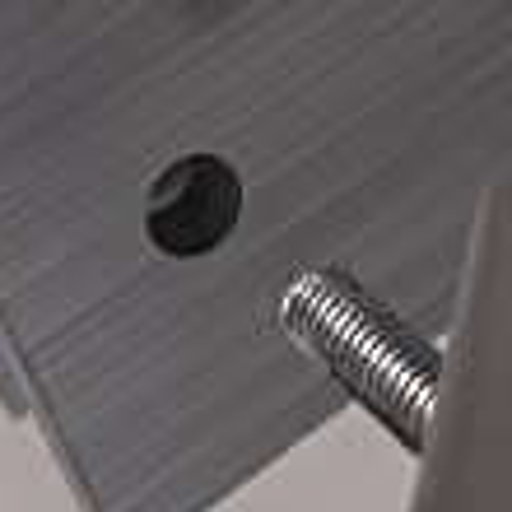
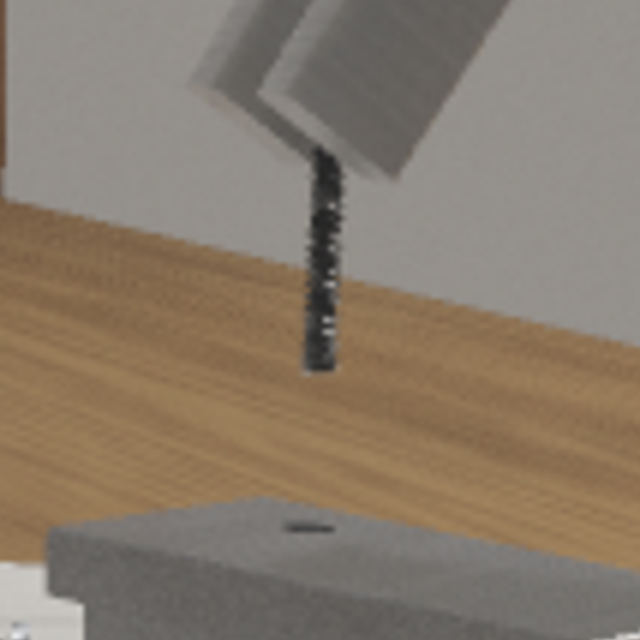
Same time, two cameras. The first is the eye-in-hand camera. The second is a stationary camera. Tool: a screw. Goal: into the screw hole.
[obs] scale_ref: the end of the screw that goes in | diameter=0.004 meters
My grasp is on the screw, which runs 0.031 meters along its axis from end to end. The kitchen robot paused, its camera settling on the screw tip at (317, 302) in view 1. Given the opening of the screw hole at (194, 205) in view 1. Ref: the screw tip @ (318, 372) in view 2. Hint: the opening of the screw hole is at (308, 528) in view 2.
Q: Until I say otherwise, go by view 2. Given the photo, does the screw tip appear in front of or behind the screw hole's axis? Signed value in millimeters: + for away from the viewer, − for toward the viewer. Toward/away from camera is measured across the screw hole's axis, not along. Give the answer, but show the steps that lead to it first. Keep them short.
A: View 2: tip at (318, 372), screw hole at (308, 528)
View 1: tip at (317, 302), screw hole at (194, 205)
Let g be the gap along the axis, d the offset away from view 2's camera, and s the offset to the right in view 2
s ≈ 0.3 mm
In view 2 it looks 15.6 mm out along the axis: 0.98 g + 0.18 d = 15.6
In view 1 it looks -0.5 mm across the axis (down is positive): 0.94 d + 0.33 s = -0.5
Solving: g = 16.0 mm, d = -0.6 mm
Answer: -0.6
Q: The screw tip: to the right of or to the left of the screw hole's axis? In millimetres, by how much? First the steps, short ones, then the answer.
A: Tip at (318, 372), screw hole at (308, 528)
Gap along the axis ≈ 15.9 mm
Pushed straight in, it lands at (310, 529)
Its miss has a component of 2.5 px to the right
Scale that way ≈ 9.74 px/mm
Offset = 2.5 / 9.74 = 0.3 mm
Answer: 0.3 mm right
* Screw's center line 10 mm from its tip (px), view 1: (409, 385)
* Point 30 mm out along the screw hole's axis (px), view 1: (450, 438)
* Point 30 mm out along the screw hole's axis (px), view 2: (323, 228)
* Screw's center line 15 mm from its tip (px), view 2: (326, 218)
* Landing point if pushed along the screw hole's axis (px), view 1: (195, 193)
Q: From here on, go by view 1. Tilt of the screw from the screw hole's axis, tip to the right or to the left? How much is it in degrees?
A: 0°
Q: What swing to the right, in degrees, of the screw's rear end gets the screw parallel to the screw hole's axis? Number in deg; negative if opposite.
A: 0
